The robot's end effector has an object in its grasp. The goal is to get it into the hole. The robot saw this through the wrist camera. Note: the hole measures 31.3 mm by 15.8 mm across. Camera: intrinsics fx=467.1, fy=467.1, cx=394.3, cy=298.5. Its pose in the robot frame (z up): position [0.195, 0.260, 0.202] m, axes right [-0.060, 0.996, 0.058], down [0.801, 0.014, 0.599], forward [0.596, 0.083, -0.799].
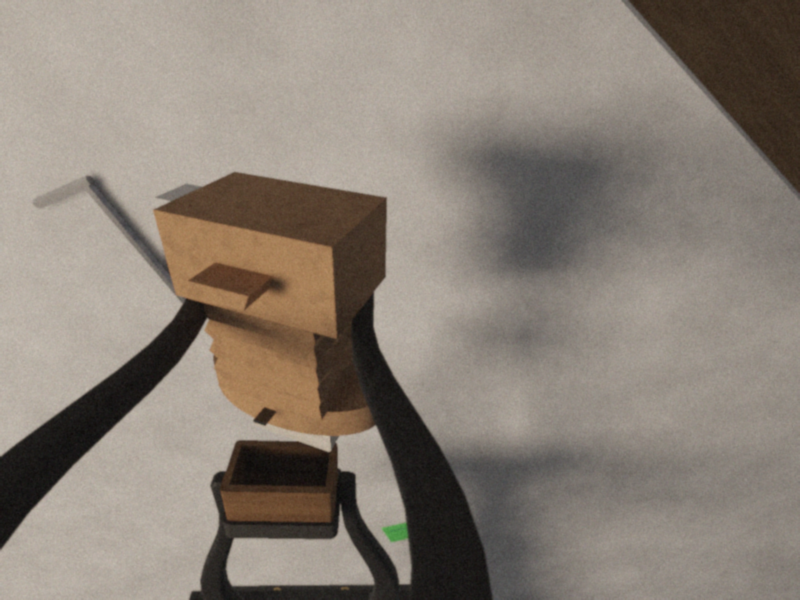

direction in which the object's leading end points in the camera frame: [-0.03, 0.83, 0.55]
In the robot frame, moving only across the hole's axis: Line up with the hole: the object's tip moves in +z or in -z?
+z
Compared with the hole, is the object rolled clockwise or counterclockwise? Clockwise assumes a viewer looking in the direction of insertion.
clockwise
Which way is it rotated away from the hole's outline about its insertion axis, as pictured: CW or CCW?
CW
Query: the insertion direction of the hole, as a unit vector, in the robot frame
[1.00, 0.00, 0.06]
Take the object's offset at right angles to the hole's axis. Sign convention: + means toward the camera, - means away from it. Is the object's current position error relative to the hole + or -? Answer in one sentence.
The error is -.
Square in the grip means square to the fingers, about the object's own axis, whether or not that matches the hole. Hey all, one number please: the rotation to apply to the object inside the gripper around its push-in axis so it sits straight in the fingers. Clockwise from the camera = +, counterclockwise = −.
-22°
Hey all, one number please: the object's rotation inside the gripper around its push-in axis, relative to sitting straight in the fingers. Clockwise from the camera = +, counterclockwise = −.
22°
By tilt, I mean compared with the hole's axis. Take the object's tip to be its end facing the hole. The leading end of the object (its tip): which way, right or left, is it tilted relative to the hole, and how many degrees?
Right, 2°
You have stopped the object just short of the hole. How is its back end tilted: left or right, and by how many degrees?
Left, 2°
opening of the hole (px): [282, 465]
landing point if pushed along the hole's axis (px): [303, 448]
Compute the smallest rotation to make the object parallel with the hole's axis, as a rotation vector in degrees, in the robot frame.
[0, 0, -2]
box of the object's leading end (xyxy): [256, 400, 347, 451]
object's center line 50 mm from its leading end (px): [287, 302]
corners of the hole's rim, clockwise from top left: [241, 445], [330, 447], [325, 486], [228, 484]
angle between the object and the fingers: 90 deg
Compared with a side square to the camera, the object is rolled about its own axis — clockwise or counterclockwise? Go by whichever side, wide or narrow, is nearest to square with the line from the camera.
clockwise
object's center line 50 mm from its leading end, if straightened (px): [293, 301]
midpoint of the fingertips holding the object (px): [286, 291]
